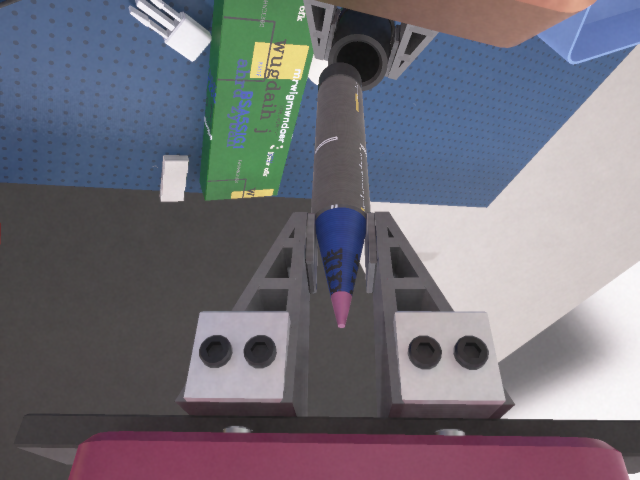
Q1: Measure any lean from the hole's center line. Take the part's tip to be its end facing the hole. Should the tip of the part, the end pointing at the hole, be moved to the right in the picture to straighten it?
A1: Yes
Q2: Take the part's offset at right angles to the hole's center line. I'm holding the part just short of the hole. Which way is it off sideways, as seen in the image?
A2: Left.
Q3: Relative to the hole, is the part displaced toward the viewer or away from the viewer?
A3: Away from the viewer
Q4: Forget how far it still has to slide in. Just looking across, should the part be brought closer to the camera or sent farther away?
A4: closer
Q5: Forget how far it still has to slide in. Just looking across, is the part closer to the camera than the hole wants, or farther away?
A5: farther away
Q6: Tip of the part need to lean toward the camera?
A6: Yes
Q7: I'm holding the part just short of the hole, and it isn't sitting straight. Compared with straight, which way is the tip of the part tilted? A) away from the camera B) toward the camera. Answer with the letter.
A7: A
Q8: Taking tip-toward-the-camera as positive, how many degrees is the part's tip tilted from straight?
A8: -2 degrees
